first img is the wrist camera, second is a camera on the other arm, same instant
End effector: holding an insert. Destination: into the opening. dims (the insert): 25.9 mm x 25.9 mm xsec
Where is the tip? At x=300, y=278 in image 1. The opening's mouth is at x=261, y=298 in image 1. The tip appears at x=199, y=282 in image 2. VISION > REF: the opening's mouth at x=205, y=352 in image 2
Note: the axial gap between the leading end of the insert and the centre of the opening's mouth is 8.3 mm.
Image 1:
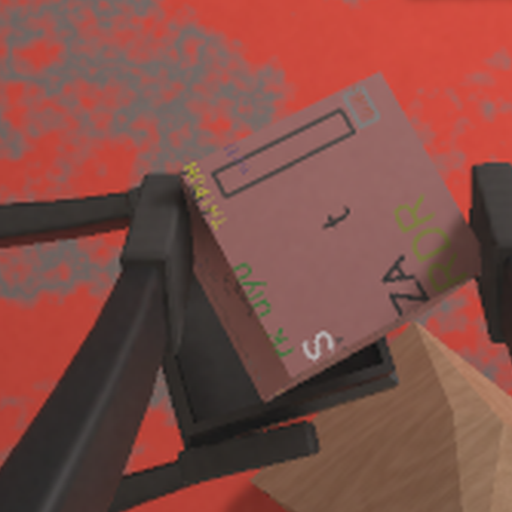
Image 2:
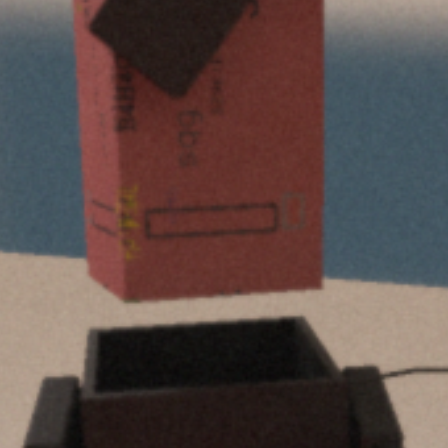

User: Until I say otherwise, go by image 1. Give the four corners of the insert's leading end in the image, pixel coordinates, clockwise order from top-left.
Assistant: x=177, y=240, x=335, y=160, x=422, y=314, x=264, y=403
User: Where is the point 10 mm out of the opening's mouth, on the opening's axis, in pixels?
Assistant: x=261, y=288
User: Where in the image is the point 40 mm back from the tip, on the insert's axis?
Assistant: x=336, y=219
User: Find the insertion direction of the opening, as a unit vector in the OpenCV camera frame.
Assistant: [-0.08, 0.26, 0.96]
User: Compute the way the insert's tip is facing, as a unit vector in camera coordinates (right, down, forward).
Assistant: [-0.16, 0.26, 0.95]
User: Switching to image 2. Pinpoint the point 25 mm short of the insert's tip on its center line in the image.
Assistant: x=193, y=91
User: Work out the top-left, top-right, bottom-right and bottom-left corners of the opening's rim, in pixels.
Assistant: x=98, y=330, x=295, y=318, x=333, y=377, x=93, y=394
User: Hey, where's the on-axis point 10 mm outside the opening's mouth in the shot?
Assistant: x=201, y=278
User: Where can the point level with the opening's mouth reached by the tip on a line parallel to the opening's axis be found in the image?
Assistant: x=201, y=340
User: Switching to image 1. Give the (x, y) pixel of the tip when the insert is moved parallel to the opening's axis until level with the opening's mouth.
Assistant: x=299, y=287
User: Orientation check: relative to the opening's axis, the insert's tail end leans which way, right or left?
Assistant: right
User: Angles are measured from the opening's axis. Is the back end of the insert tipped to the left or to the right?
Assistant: right
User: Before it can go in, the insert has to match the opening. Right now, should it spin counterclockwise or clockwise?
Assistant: clockwise
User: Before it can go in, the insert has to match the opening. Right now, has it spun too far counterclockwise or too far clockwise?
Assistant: counterclockwise
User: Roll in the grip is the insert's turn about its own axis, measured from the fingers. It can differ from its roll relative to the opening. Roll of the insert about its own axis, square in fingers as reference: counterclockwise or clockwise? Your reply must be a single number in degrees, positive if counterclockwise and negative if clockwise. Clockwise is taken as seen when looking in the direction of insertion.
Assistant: +27
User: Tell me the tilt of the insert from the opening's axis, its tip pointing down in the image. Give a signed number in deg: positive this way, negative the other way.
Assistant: 0
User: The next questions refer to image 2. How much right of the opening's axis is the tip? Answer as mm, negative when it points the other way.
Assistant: -0.4
